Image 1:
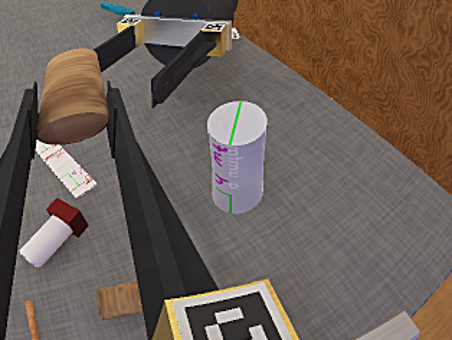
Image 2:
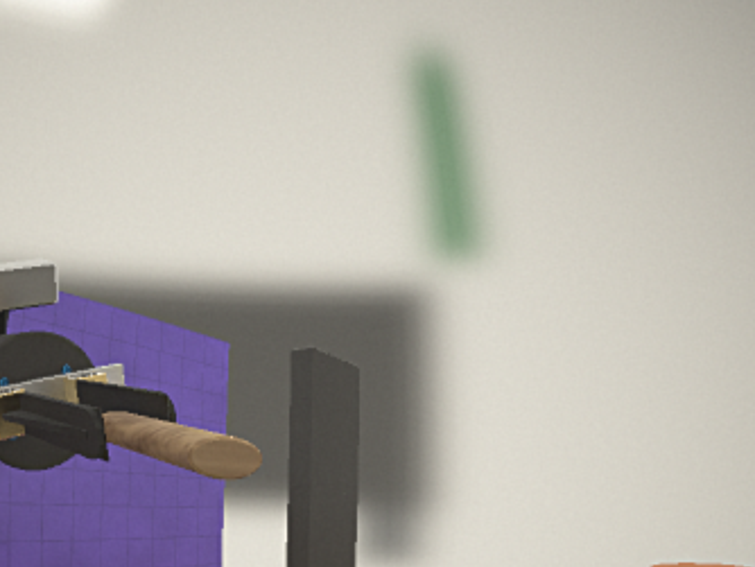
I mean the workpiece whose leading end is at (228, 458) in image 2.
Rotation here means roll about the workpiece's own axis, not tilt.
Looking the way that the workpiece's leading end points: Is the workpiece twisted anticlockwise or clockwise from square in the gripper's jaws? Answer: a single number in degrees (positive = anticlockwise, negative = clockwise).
18
